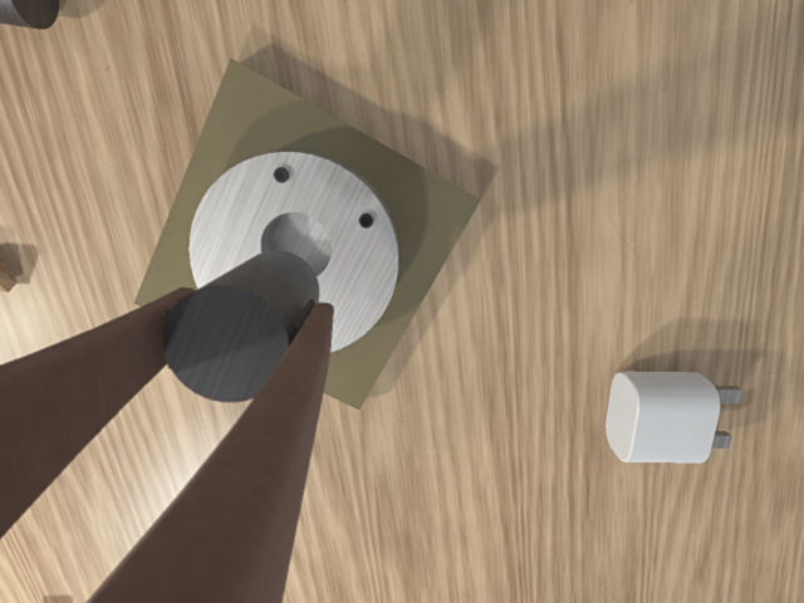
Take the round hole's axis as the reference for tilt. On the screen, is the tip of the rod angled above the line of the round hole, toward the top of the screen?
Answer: No
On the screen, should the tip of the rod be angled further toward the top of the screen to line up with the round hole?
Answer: Yes
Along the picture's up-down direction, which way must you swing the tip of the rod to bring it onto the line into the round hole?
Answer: Upward
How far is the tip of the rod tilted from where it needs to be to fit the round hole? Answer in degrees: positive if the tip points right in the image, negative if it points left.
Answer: -2°
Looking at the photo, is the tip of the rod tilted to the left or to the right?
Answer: To the left.
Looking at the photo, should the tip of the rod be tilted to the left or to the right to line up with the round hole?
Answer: To the right.
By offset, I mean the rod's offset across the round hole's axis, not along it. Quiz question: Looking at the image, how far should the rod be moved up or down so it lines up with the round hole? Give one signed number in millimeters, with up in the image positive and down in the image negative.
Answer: +7.9 mm
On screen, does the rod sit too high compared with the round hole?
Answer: No
